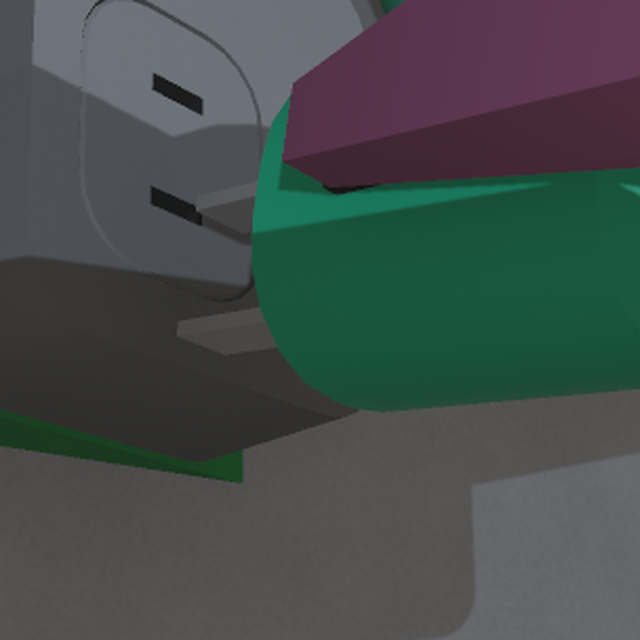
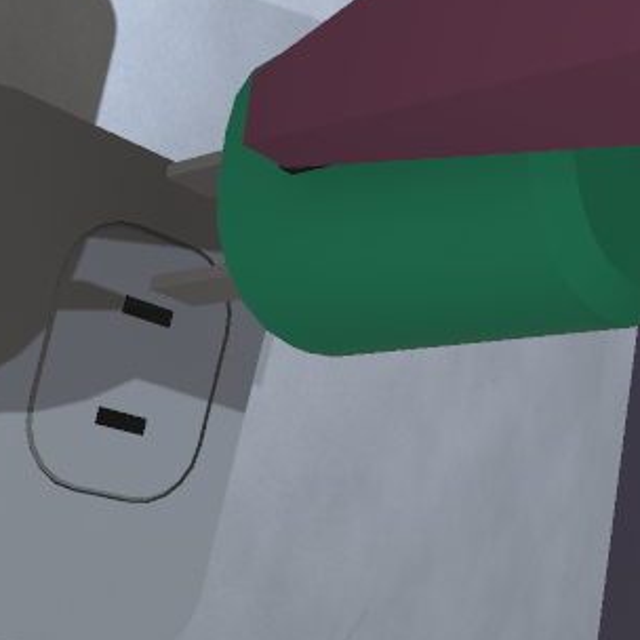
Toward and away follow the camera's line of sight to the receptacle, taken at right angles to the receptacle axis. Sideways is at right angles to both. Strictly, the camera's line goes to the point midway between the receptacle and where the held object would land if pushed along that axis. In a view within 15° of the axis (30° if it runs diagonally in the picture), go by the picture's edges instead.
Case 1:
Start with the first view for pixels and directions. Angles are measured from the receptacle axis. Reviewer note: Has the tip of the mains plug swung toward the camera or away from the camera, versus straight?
The tip has swung 7° away from the camera.
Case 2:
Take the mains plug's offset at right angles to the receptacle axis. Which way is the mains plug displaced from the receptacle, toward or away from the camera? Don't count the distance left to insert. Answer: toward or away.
toward
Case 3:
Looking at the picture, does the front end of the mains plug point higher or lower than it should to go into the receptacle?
higher
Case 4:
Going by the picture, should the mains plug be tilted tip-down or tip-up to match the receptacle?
tip-down
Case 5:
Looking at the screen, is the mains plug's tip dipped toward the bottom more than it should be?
No
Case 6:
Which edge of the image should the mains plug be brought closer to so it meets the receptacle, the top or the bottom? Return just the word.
top
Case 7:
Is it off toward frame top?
No
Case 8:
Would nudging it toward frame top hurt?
No
